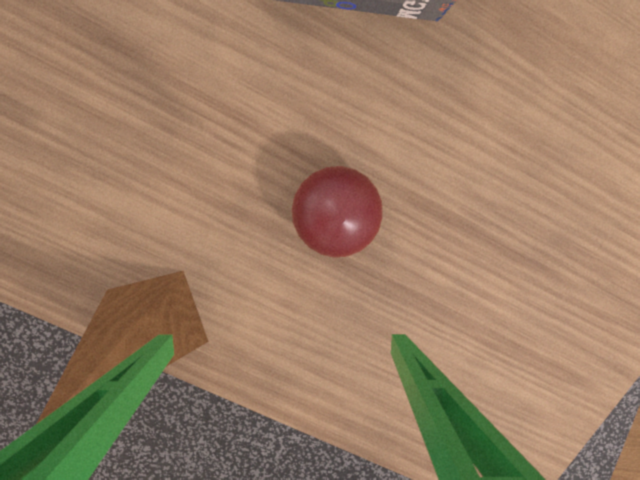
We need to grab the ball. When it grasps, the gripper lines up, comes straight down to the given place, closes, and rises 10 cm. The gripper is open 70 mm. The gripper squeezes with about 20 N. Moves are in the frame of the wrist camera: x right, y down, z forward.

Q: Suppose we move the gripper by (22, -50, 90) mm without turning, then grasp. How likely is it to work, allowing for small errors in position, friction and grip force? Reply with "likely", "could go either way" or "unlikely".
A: likely

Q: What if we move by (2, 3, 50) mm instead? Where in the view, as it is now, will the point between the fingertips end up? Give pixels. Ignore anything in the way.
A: (298, 318)

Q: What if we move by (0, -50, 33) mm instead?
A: (291, 201)

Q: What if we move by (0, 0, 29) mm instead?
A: (290, 323)

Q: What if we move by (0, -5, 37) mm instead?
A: (292, 306)
